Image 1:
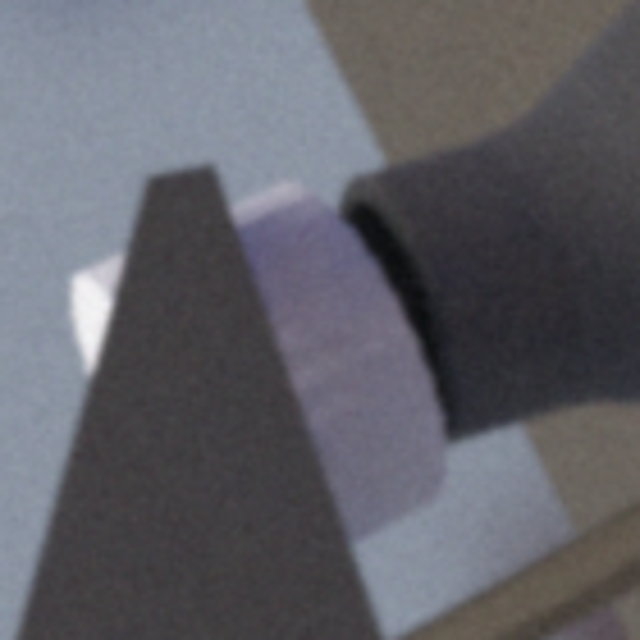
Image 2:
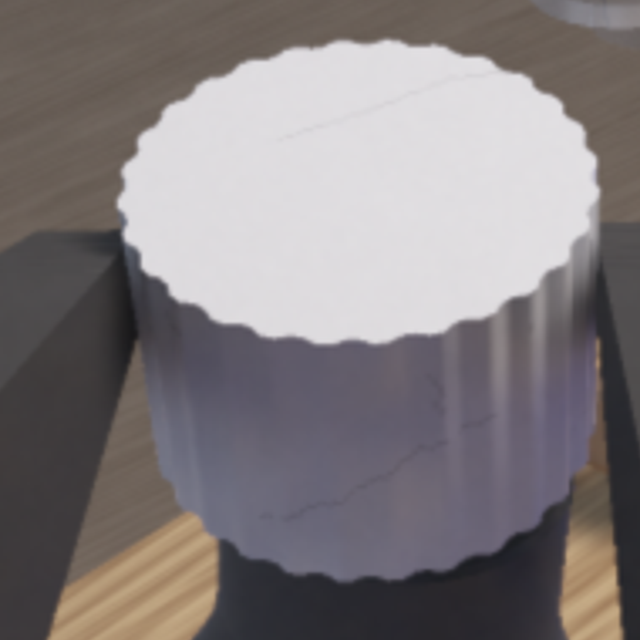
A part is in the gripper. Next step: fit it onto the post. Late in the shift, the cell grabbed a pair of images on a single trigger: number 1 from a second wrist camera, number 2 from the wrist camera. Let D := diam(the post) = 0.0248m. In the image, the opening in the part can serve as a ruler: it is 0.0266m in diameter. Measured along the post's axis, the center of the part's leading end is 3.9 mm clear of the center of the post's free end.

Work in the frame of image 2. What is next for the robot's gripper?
Swing the part's back end 5° right and 6° away from the camera, pivoting on its leading end. Shift the part 1.7 mm right. Then push it straight on.

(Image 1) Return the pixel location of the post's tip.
(390, 311)

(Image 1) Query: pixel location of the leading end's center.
(353, 340)

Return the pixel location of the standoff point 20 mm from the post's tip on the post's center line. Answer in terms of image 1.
(180, 375)

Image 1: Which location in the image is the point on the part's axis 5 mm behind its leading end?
(305, 363)

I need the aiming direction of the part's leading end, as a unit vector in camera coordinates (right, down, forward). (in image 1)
[0.90, -0.33, 0.29]

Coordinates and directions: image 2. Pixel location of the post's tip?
(398, 458)

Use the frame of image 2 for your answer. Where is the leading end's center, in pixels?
(375, 415)

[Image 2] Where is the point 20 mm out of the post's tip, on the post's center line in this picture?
(411, 220)

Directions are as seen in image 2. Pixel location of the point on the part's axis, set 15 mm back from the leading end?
(364, 250)

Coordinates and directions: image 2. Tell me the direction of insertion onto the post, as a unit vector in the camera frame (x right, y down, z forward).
[-0.09, 0.82, 0.57]

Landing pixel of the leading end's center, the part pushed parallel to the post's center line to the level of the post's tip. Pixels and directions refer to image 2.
(373, 459)

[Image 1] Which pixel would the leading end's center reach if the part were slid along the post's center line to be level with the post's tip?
(393, 328)

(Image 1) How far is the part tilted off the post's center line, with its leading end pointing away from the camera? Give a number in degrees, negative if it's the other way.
2

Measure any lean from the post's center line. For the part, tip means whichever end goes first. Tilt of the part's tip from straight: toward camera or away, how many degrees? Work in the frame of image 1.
Away, 2°
